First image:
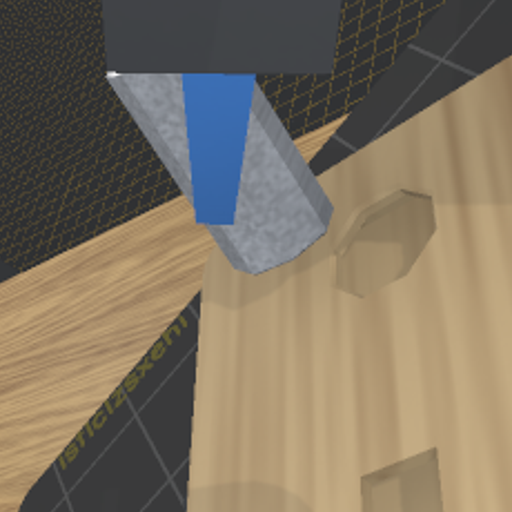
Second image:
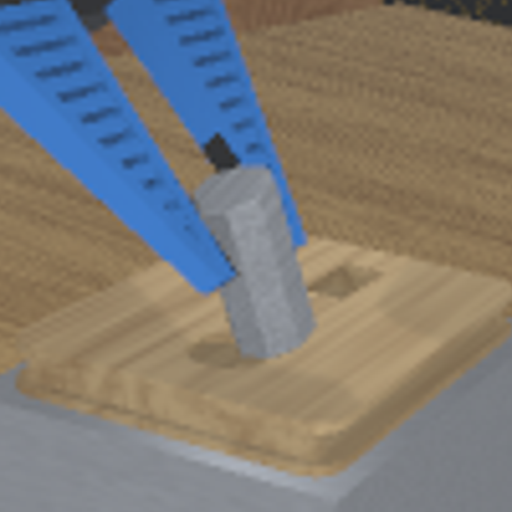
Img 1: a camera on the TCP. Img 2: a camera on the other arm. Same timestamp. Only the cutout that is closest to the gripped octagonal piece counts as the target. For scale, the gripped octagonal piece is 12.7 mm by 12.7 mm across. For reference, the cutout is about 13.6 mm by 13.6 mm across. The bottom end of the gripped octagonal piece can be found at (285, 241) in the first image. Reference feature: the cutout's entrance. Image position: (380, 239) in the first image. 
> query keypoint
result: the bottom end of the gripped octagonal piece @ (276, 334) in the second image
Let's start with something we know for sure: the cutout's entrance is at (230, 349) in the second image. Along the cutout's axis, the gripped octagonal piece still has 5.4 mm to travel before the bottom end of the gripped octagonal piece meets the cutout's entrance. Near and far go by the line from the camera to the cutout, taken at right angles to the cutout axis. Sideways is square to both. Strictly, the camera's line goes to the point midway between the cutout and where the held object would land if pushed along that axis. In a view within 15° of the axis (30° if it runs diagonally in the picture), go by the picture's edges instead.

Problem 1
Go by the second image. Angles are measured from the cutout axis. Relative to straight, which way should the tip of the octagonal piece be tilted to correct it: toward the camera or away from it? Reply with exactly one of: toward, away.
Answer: toward
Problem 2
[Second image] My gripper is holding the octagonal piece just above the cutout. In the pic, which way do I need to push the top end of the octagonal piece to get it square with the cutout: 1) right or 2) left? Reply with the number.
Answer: 1
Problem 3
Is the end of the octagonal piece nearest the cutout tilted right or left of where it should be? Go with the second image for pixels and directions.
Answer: right
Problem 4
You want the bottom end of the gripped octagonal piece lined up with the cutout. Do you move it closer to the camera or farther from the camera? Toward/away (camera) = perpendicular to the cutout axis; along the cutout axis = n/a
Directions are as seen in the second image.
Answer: farther
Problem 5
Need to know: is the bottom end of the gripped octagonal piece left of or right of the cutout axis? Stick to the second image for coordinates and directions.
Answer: right
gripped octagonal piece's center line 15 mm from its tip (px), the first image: (218, 138)
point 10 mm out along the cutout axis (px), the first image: (324, 191)
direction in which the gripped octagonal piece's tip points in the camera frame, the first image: [0.56, 0.77, 0.31]
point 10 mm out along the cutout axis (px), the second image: (233, 292)
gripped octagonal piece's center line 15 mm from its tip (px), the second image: (253, 257)
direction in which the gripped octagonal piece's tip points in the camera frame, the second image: [0.17, 0.90, 0.40]
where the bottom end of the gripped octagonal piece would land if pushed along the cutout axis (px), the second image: (274, 365)
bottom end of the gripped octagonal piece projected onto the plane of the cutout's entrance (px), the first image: (314, 264)
